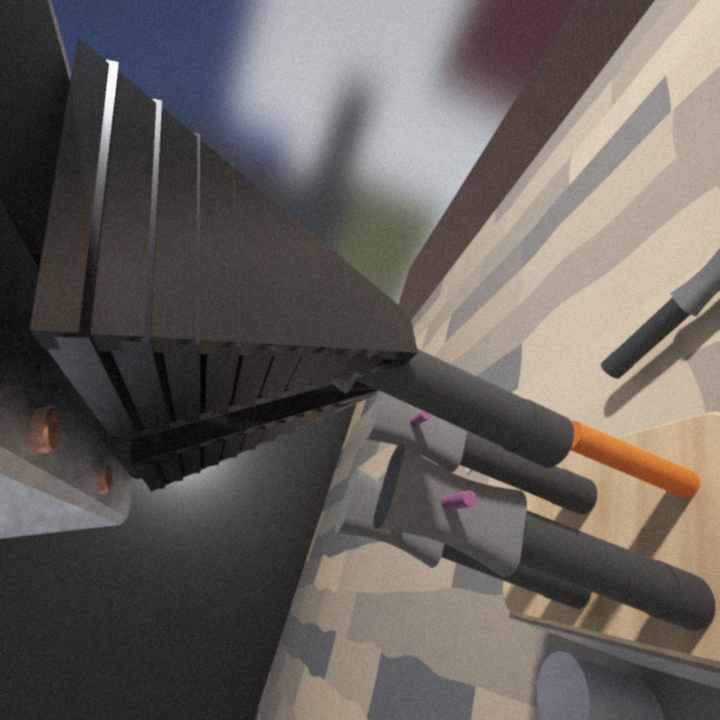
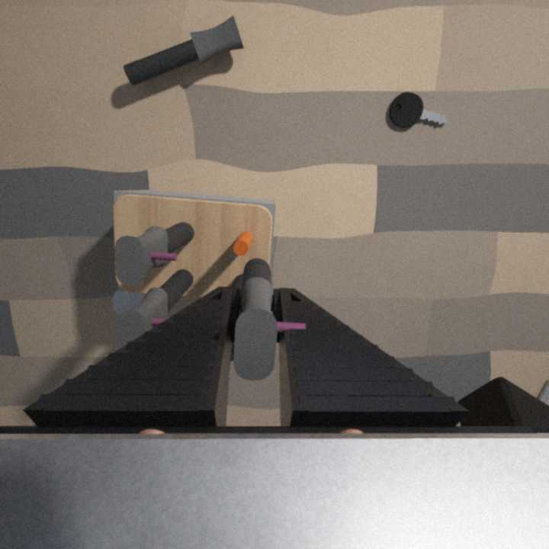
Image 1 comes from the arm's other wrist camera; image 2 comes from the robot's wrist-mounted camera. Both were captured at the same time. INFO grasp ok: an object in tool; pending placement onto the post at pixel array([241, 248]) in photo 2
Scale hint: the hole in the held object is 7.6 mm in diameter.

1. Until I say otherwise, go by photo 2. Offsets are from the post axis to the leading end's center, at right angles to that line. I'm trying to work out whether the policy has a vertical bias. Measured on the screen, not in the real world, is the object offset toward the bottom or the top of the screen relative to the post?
Bottom
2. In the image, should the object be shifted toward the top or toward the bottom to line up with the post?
Toward the top
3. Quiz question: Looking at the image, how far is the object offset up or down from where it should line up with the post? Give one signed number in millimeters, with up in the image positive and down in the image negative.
-8.2 mm
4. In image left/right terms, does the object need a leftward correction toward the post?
Yes
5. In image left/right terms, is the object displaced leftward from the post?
No
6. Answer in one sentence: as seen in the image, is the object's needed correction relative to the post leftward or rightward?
Its needed correction is leftward.
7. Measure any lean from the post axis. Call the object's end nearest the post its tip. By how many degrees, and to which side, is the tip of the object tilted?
2° to the left
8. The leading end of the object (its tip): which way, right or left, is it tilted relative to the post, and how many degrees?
Left, 2°
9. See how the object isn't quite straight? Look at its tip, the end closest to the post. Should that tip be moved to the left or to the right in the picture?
Right
